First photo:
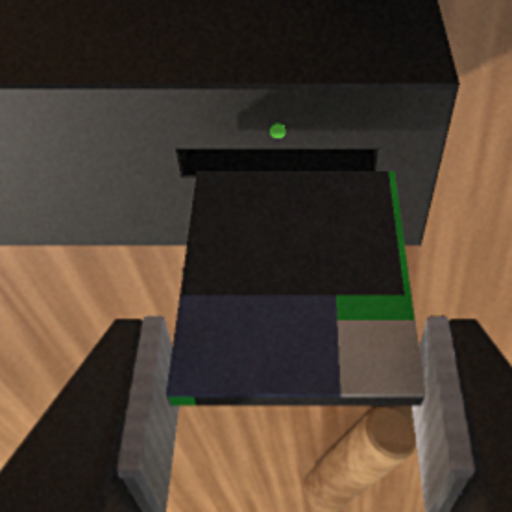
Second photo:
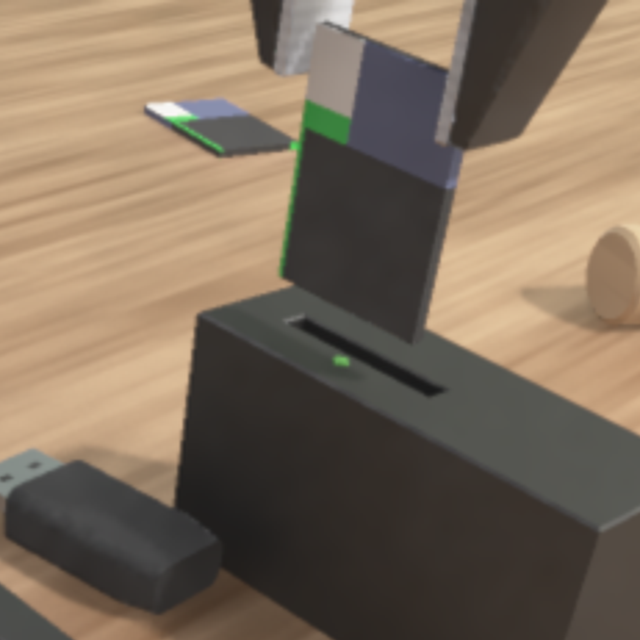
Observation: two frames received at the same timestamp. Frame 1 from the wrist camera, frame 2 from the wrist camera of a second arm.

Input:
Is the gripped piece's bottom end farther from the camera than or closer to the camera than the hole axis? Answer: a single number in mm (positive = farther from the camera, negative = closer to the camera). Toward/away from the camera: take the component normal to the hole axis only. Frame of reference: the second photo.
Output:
-0.8
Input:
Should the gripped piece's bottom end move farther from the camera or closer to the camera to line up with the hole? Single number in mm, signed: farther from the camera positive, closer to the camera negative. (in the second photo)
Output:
0.8
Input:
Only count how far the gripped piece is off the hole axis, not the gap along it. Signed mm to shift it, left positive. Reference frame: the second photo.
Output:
-3.3 mm
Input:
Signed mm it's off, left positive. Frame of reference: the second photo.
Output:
3.3 mm
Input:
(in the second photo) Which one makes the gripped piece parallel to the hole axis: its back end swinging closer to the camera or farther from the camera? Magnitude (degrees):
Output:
0°
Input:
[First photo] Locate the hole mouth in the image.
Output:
(278, 163)
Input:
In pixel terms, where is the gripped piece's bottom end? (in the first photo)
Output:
(295, 177)
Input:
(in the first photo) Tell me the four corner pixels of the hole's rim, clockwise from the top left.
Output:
(178, 150), (378, 150), (375, 176), (182, 176)
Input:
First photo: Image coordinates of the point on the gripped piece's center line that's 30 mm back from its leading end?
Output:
(295, 383)
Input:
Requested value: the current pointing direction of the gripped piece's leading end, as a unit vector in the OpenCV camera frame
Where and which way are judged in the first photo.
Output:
[0.00, -0.83, 0.56]
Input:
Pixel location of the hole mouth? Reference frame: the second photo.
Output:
(364, 354)
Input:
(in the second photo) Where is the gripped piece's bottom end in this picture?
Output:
(348, 309)
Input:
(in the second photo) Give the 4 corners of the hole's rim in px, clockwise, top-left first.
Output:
(285, 321), (304, 315), (447, 389), (429, 396)
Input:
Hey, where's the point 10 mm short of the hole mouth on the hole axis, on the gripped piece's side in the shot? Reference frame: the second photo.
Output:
(379, 282)
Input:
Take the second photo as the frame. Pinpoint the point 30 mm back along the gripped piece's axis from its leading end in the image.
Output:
(392, 68)
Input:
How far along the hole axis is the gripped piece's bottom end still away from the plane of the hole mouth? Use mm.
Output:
6.0 mm
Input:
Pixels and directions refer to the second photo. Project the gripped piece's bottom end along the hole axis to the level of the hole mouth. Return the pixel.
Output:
(340, 352)
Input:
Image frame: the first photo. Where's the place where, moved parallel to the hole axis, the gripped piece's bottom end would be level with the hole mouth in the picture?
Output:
(295, 146)
